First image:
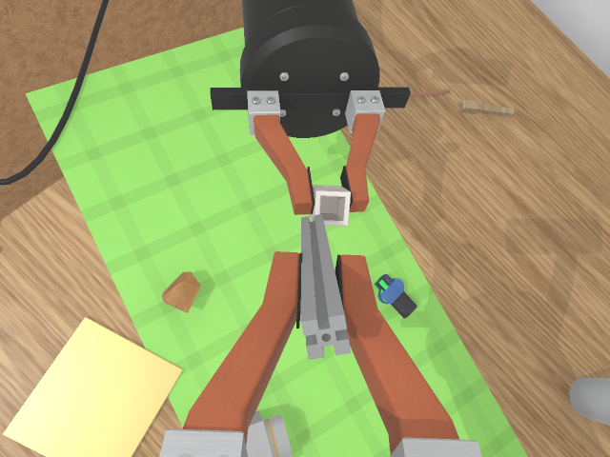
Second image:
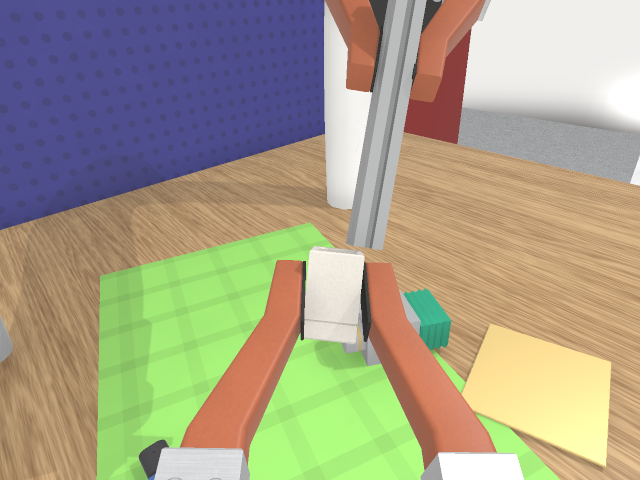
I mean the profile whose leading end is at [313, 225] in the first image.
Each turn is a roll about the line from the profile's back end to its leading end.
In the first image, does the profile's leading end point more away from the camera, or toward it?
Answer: away
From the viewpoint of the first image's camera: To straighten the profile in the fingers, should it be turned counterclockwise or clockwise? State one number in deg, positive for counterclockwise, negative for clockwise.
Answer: -13
